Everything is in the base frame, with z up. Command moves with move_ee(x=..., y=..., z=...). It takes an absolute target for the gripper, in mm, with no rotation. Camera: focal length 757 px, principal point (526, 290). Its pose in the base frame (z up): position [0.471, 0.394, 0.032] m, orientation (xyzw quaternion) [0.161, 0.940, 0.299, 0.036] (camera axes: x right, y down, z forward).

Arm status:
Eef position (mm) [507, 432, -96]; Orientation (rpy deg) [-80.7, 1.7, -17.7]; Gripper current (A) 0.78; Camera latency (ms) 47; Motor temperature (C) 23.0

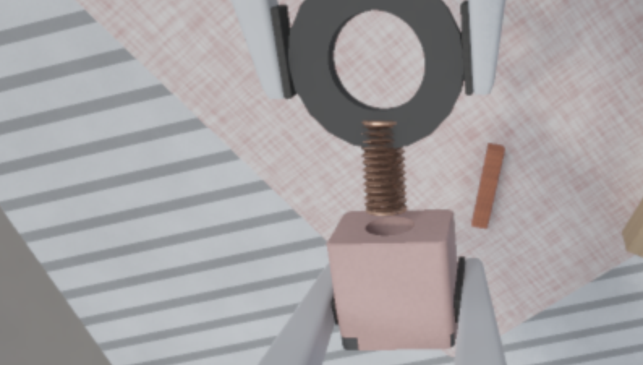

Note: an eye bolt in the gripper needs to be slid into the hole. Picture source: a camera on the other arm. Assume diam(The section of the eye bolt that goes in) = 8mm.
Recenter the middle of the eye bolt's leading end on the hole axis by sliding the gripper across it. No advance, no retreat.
move_ee(x=507, y=432, z=-96)
